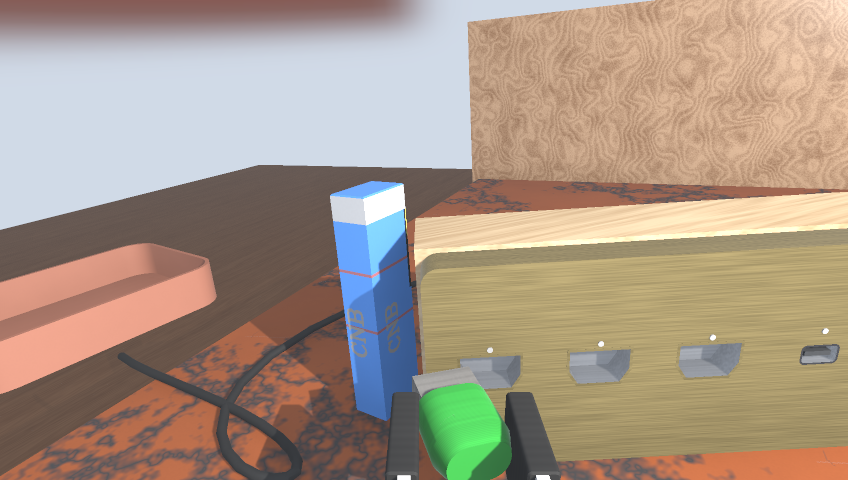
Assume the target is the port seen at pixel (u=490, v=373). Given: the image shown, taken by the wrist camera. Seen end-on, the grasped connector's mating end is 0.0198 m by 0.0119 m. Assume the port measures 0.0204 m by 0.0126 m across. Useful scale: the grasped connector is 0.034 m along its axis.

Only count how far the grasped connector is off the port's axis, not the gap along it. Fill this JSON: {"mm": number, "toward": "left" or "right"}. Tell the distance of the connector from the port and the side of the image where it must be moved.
{"mm": 17, "toward": "right"}
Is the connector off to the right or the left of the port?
It's off to the left.
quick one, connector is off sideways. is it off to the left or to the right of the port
to the left
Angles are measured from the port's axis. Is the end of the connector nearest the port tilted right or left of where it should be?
left
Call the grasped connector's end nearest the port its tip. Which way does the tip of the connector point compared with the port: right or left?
Left
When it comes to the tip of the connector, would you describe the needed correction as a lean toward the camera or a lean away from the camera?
Away
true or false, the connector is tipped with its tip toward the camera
true
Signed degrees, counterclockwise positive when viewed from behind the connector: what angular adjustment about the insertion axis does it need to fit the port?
+4
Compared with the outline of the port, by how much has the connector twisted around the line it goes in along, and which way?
Clockwise, 4°.
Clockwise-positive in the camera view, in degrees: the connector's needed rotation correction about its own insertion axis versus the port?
-4°
